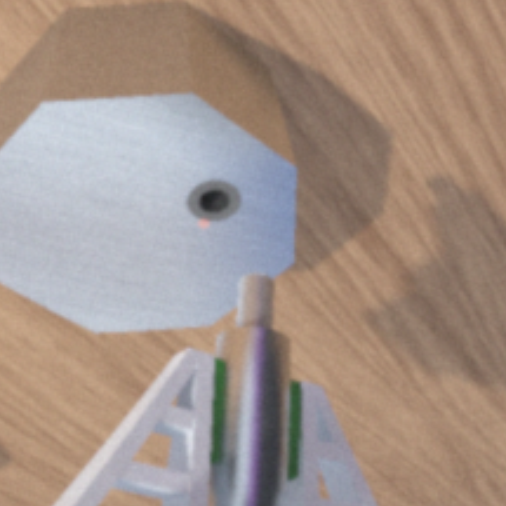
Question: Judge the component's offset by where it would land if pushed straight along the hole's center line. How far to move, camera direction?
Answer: 6.4 mm away from the camera.
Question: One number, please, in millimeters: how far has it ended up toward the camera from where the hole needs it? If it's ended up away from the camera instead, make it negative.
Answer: +6.4 mm
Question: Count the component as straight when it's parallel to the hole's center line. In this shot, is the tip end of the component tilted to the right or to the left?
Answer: It's tilted to the right.
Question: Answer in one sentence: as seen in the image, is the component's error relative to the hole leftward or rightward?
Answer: Its error is rightward.
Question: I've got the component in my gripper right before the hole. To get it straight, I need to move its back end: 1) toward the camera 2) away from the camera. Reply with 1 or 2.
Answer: 1
